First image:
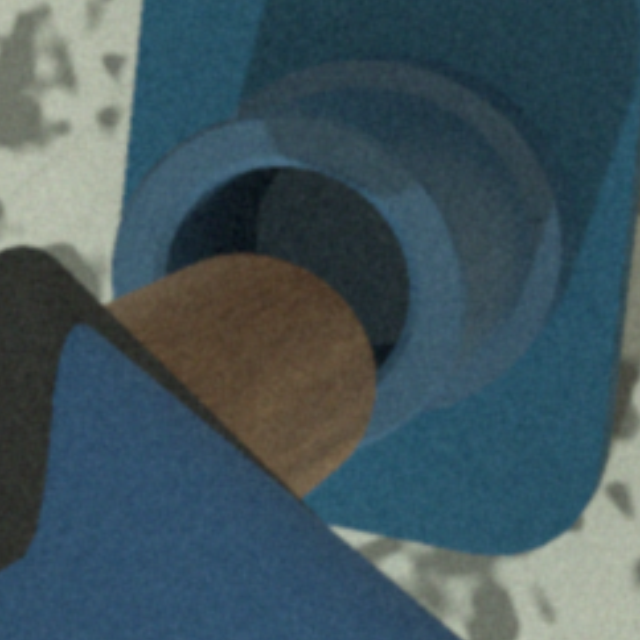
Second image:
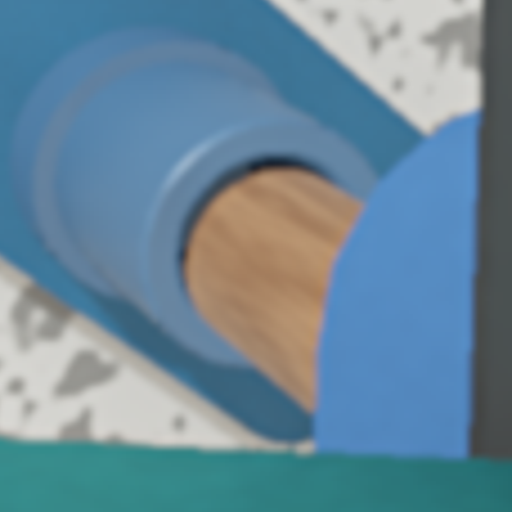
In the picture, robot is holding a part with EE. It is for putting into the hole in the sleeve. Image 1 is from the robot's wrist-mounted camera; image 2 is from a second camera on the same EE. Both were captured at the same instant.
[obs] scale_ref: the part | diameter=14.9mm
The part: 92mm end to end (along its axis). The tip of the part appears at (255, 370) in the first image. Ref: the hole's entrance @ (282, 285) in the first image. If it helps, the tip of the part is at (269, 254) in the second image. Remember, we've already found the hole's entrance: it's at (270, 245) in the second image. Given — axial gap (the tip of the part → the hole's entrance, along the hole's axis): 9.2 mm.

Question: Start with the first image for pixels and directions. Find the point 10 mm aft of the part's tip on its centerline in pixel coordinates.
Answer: (214, 395)

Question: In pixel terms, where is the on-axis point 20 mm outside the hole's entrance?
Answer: (206, 327)

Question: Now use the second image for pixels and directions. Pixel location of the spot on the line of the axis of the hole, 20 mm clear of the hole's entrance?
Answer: (360, 310)

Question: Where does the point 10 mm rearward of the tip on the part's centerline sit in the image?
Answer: (315, 286)

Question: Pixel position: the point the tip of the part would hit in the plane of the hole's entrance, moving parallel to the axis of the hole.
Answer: (231, 226)

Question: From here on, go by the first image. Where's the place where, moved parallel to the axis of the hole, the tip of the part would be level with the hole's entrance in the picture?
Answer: (288, 349)

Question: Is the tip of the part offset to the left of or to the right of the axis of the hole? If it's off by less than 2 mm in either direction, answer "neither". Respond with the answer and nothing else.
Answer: neither

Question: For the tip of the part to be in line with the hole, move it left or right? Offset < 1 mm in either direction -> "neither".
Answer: neither

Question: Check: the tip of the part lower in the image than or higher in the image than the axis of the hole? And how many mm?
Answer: lower, 4.2 mm

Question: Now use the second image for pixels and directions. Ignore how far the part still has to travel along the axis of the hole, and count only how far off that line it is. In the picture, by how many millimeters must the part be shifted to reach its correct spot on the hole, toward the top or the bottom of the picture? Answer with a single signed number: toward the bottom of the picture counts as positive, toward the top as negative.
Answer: +2.4 mm
